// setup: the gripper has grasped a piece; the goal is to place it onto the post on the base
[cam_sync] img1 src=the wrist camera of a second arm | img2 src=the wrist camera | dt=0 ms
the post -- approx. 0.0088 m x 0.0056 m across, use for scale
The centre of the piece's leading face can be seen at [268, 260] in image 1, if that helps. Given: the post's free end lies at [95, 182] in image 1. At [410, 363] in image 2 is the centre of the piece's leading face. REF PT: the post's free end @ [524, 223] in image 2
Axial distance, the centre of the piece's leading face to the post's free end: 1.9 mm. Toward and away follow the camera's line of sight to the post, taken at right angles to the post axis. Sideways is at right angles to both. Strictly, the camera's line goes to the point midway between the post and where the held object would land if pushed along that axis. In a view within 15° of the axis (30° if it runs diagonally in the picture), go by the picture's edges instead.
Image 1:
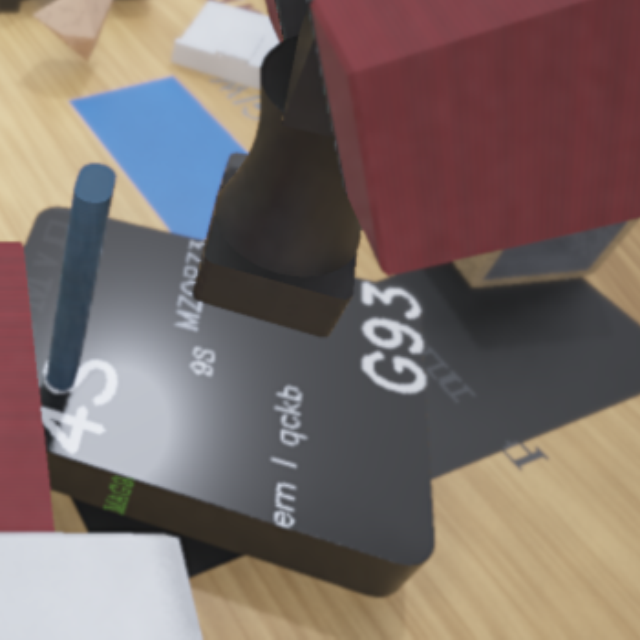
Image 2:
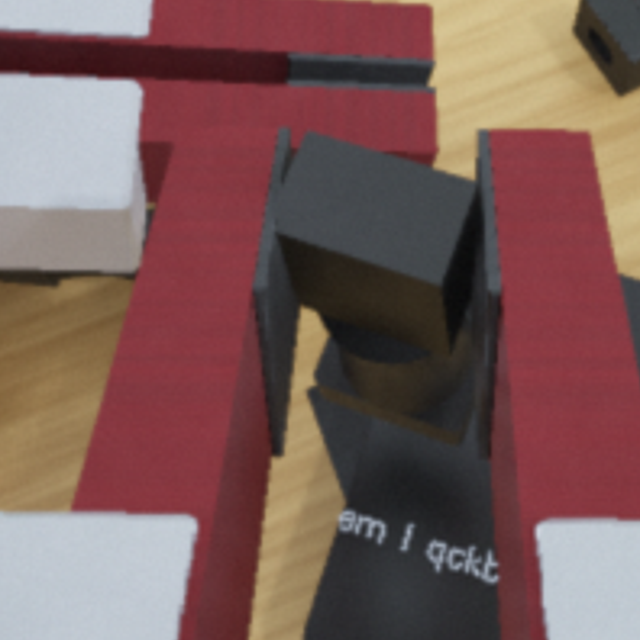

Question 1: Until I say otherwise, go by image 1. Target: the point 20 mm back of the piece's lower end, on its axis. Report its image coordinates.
[316, 151]
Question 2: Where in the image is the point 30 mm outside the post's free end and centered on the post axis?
[126, 1]
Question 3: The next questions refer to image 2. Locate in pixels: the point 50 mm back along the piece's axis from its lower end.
[373, 214]
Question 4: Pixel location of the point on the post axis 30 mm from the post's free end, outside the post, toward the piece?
[546, 130]
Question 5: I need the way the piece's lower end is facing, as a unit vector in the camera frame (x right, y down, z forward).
[0.08, 0.51, 0.86]
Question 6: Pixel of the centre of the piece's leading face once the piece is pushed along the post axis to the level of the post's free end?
[410, 366]
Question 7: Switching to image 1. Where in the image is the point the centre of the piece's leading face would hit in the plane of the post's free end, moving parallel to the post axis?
[264, 270]
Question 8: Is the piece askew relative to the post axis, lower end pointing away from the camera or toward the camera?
away
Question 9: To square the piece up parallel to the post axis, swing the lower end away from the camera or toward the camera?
toward
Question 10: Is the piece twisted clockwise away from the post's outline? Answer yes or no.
Yes
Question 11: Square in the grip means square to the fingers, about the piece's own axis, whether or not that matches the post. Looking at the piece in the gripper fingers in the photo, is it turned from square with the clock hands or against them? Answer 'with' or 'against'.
with
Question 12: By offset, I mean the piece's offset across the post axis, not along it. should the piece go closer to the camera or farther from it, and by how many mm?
farther from the camera, 8.4 mm
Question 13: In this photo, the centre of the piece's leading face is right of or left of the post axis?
right
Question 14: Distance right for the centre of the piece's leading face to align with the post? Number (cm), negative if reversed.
-2.49
